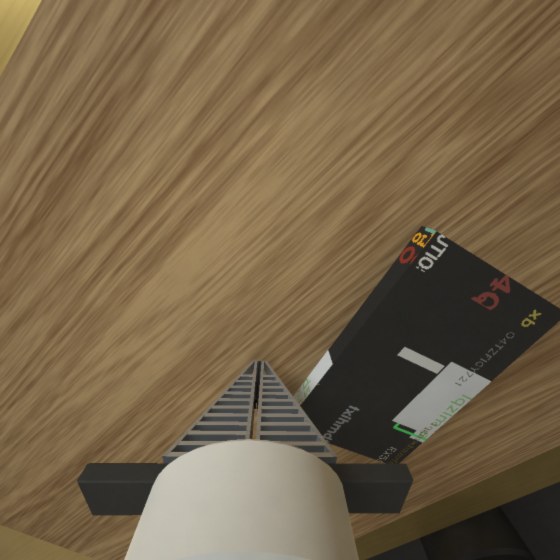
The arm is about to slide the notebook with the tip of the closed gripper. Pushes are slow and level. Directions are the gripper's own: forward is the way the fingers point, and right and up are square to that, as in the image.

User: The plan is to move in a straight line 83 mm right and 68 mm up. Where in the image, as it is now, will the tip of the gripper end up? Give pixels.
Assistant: (429, 258)

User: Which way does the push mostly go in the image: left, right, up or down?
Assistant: right

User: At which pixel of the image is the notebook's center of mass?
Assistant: (406, 368)

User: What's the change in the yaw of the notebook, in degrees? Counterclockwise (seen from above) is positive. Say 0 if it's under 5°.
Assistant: -12
